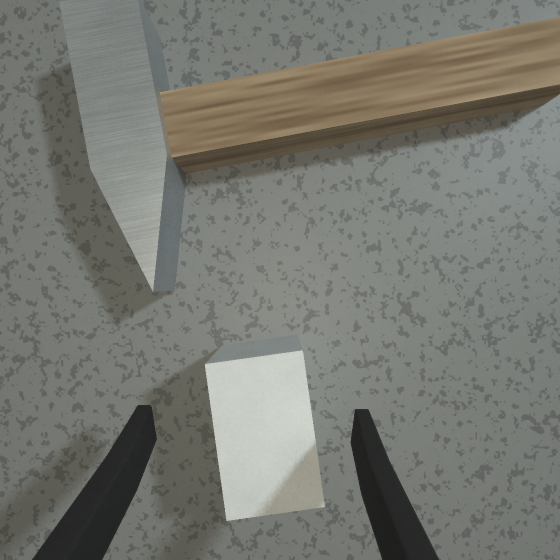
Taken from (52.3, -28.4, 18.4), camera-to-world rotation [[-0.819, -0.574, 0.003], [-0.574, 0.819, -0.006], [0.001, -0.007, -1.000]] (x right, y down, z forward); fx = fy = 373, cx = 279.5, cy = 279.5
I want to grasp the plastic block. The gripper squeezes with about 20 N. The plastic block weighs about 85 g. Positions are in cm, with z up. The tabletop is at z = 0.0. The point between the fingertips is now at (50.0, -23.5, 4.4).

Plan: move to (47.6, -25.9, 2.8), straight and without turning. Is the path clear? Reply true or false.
false

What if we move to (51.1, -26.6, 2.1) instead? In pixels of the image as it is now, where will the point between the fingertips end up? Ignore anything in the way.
(277, 331)

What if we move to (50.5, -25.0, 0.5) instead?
(268, 361)
